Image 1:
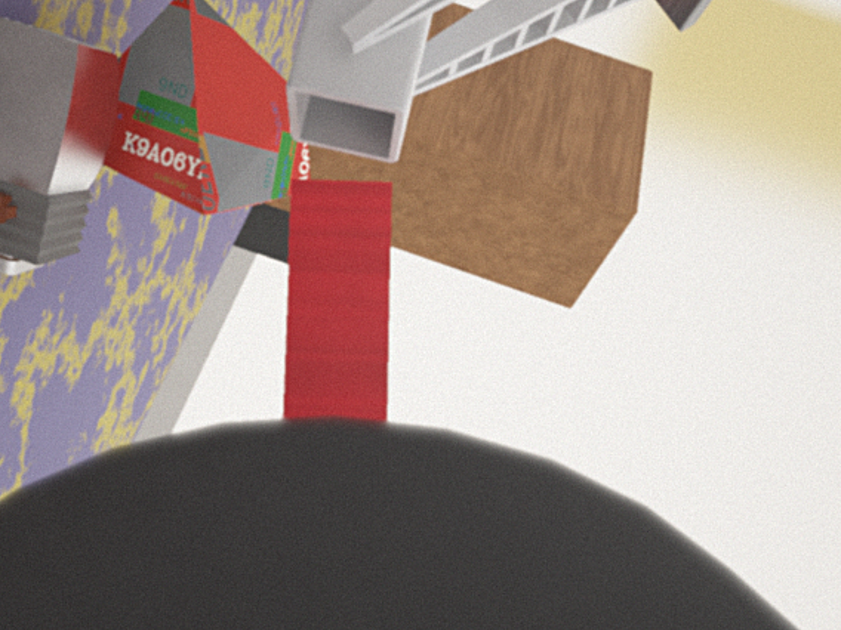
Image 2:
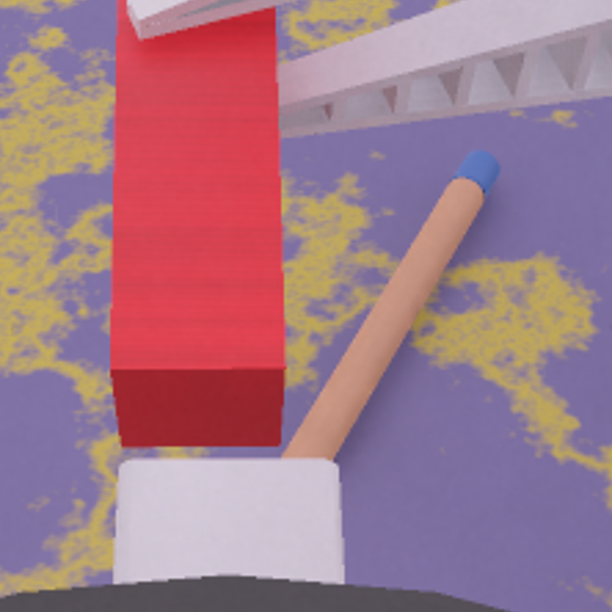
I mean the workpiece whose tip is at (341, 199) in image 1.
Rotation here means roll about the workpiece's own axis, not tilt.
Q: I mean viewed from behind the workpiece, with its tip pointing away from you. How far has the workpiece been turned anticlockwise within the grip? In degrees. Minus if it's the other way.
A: 0
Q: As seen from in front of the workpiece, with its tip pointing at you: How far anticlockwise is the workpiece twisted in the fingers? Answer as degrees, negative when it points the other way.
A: 0
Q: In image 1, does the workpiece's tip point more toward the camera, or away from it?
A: away
